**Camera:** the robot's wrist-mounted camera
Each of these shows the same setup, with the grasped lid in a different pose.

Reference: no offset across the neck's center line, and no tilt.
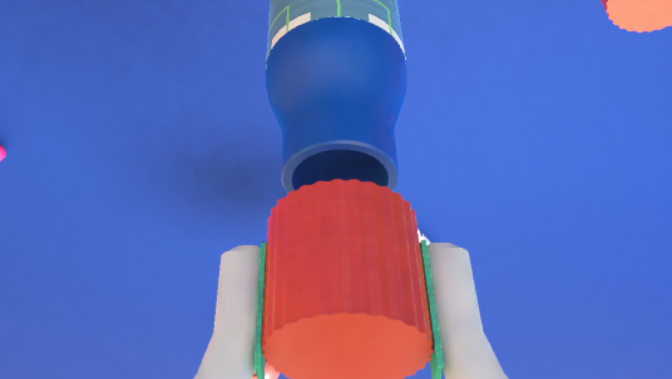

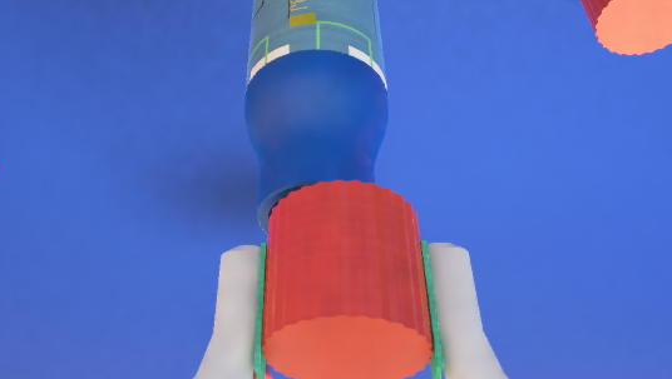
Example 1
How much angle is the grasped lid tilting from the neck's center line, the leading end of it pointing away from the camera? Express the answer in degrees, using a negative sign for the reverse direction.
-1
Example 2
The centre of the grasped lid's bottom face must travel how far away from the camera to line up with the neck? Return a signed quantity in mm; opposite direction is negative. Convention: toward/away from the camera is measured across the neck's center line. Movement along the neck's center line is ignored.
+3
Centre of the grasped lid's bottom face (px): [342, 224]
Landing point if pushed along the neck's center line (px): [342, 211]
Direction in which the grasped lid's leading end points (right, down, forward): [0.04, -0.73, 0.68]

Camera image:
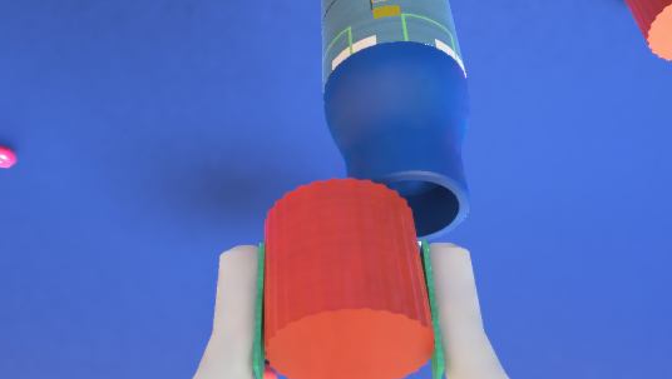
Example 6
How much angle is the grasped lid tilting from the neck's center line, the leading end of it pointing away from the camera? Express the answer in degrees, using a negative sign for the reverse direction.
+1
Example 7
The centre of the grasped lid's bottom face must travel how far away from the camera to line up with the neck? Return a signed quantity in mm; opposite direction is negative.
+3
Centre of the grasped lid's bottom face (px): [338, 225]
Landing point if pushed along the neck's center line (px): [337, 205]
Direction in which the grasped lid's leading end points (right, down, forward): [-0.01, -0.70, 0.72]

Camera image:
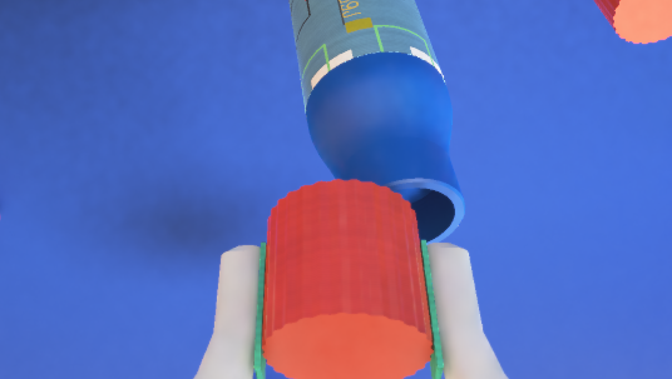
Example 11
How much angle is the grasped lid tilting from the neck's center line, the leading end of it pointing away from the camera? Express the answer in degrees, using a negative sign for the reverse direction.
-1
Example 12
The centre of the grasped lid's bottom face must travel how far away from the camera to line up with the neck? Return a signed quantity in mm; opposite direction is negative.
+5
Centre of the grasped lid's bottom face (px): [341, 224]
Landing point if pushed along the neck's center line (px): [340, 217]
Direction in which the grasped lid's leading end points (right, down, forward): [0.03, -0.72, 0.70]

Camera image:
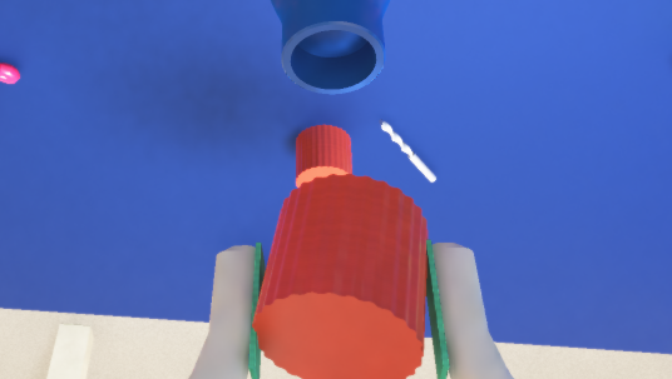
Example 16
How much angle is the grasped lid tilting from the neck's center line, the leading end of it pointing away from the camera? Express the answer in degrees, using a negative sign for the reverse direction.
+10
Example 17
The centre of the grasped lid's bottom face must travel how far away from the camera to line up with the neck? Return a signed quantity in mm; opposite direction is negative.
-3
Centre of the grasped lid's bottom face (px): [352, 226]
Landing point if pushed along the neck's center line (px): [344, 69]
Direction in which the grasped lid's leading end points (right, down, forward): [0.19, -0.63, 0.75]

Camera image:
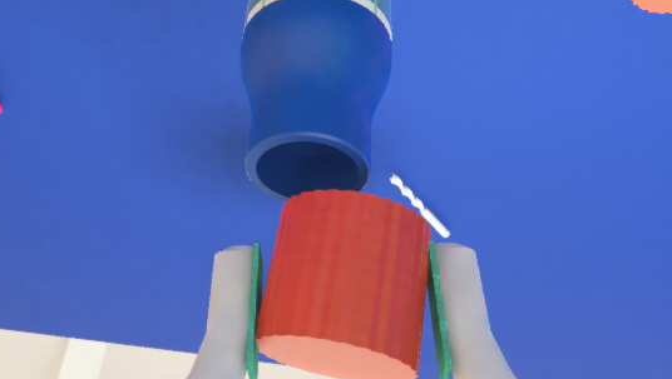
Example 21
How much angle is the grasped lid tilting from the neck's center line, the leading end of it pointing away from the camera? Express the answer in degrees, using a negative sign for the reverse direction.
-8
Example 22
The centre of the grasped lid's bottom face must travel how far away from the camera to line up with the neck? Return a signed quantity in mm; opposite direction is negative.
-8
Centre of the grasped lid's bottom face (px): [355, 223]
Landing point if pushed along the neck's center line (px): [356, 196]
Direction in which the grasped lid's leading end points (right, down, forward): [0.20, -0.83, 0.51]

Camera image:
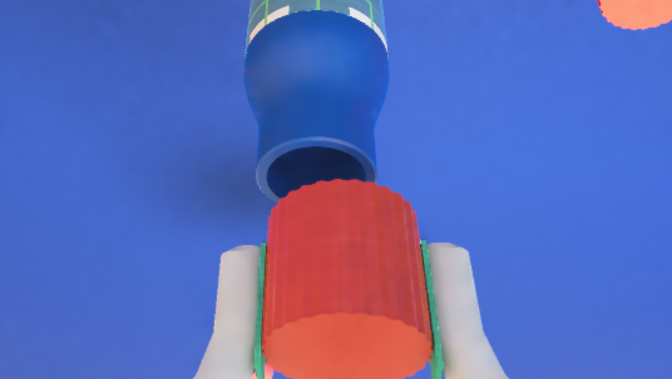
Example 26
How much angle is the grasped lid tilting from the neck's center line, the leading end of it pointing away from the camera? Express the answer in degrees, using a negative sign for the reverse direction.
0
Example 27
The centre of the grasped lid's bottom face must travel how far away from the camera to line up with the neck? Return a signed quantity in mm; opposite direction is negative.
-5
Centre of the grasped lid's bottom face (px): [342, 224]
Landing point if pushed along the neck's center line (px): [341, 192]
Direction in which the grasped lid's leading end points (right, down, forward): [0.04, -0.72, 0.70]

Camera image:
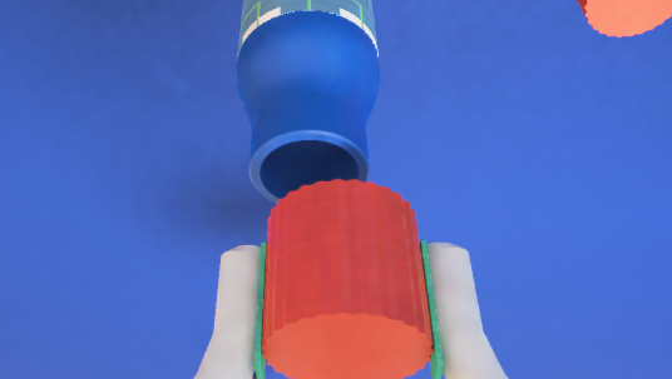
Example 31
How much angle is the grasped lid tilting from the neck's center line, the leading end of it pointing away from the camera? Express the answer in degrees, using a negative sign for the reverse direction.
-3
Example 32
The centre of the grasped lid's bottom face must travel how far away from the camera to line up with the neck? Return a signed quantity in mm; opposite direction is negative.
-5
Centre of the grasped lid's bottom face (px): [341, 224]
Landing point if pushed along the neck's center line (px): [339, 189]
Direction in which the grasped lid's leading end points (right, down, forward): [0.03, -0.72, 0.70]
